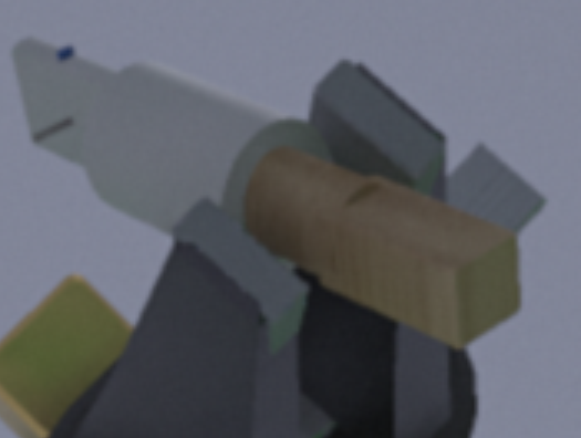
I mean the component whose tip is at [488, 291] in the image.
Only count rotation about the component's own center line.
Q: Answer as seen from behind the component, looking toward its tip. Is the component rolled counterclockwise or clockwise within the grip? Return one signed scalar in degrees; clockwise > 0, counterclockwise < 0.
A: -19

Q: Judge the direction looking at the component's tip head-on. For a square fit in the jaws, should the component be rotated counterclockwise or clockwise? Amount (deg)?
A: counterclockwise, 19 degrees

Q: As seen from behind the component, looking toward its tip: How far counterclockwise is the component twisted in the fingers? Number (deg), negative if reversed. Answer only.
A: 19

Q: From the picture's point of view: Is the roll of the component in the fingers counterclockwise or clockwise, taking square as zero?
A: clockwise
